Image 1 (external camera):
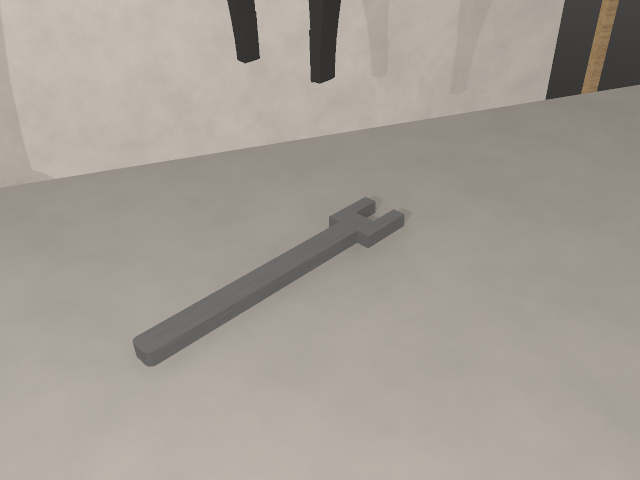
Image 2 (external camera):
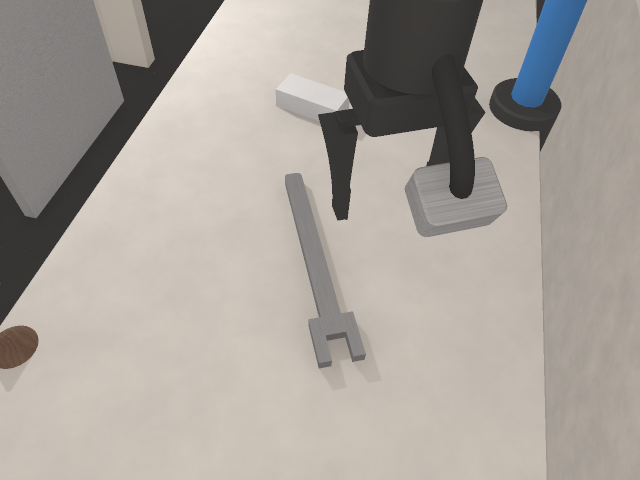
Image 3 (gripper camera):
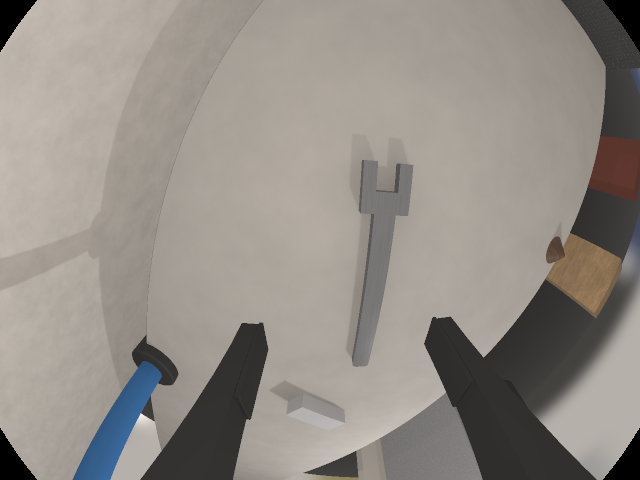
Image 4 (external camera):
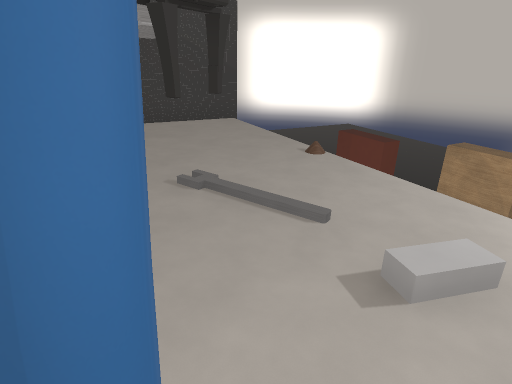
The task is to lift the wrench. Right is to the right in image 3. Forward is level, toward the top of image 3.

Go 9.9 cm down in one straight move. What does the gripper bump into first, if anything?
Nothing
